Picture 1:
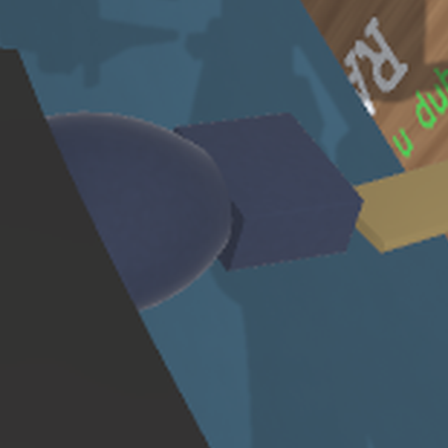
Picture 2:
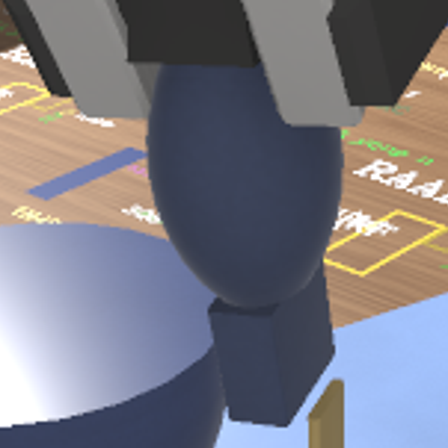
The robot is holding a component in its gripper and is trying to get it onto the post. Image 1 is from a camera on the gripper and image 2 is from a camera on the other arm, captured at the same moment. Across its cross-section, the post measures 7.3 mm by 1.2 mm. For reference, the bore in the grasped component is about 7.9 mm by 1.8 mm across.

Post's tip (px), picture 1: (357,222)
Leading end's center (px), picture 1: (319,180)
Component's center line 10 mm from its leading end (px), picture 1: (212,195)
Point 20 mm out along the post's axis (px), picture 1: (146,284)
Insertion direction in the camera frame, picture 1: [0.91, -0.20, 0.36]
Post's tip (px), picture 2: (325,398)
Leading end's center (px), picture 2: (283,387)
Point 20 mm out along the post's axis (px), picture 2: (322,185)
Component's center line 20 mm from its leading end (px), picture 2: (248,174)
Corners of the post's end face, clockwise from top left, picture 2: (332,377), (344,379), (318,420), (306,417)
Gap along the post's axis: 2.3 mm
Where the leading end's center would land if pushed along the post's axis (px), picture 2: (284,410)
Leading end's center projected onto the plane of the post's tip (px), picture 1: (341,173)
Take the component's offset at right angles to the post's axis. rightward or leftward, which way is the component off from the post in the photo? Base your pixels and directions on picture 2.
leftward
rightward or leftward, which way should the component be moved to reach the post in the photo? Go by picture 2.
rightward
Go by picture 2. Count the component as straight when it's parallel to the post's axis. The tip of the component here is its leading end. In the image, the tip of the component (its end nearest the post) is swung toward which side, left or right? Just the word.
right
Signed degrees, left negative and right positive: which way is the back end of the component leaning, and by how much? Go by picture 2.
-6°
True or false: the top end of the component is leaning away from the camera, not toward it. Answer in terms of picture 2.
False
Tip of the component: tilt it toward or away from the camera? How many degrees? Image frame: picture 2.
Toward, 3°
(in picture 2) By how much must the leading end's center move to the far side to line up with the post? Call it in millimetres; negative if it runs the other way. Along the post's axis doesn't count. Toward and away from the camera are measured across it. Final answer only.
1.7
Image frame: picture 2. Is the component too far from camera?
No
